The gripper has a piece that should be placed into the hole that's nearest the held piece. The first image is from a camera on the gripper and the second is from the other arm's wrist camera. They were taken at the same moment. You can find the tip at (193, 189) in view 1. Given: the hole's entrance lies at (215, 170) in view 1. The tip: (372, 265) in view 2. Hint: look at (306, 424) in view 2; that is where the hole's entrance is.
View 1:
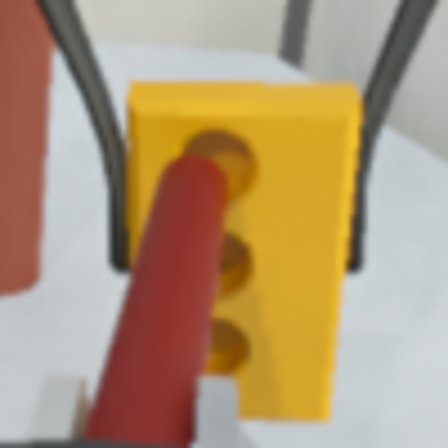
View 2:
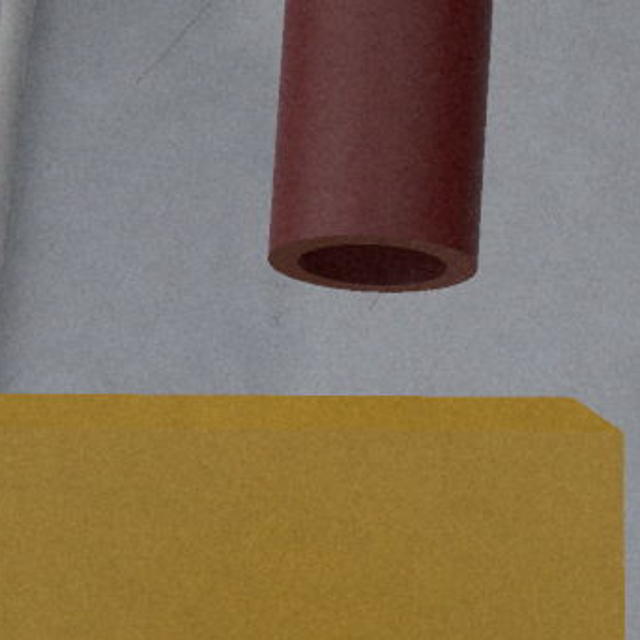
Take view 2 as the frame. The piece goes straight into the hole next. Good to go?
Not yet. Tilt the piece's tail end 3° left, pivoting on its tip. Shift the piece 4 mm left. Then push it straight in.

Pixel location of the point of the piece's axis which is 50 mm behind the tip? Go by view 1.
(168, 306)

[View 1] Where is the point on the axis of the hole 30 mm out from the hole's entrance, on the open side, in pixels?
(215, 229)

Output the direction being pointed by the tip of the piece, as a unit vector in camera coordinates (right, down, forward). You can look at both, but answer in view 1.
[0.08, -0.55, 0.83]

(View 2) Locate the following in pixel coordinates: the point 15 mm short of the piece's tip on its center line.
(385, 51)

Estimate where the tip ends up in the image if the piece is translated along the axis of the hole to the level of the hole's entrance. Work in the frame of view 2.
(371, 425)

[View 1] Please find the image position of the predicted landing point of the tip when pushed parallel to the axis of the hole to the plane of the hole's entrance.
(194, 170)
